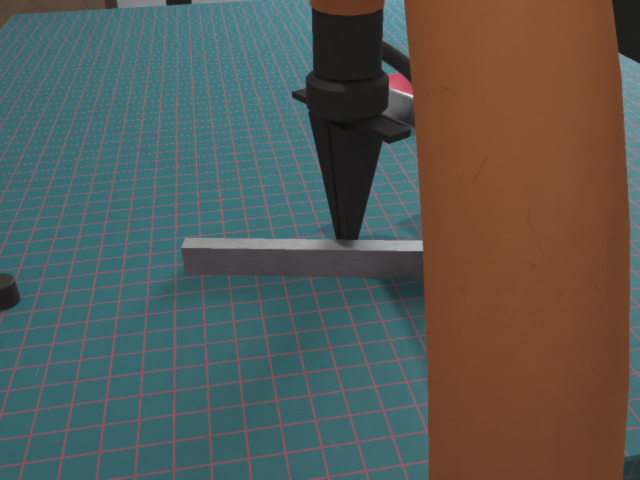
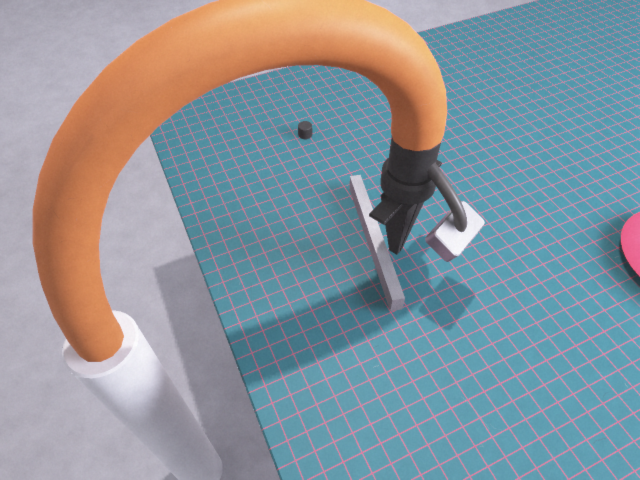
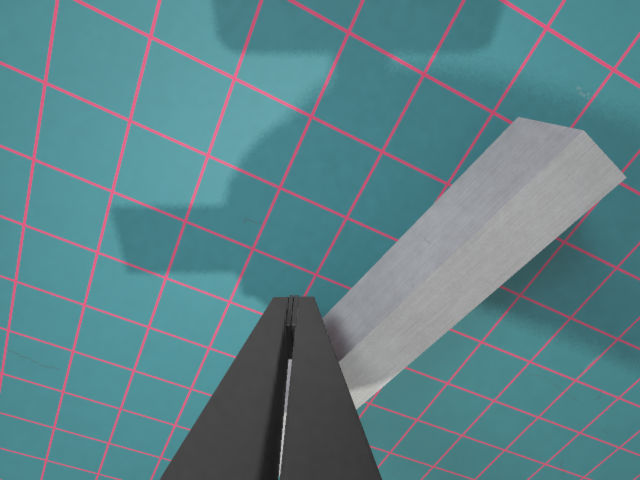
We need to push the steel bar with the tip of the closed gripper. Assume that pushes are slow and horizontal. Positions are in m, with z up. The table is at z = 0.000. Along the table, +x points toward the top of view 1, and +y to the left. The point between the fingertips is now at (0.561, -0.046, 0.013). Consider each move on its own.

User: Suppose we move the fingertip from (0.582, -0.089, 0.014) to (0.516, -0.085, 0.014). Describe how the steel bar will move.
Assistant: It slides, and turns clockwise by about 15° (seen from above).

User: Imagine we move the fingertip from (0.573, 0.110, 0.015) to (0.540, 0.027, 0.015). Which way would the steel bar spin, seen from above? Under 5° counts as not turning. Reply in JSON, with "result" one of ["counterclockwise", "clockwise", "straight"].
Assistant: {"result": "counterclockwise"}

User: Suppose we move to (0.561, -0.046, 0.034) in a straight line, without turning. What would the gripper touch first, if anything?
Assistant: Nothing

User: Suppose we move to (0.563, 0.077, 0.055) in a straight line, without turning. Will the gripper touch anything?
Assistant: No

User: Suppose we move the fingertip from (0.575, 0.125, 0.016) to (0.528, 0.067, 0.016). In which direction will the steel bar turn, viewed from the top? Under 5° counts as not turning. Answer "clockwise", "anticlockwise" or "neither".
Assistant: anticlockwise
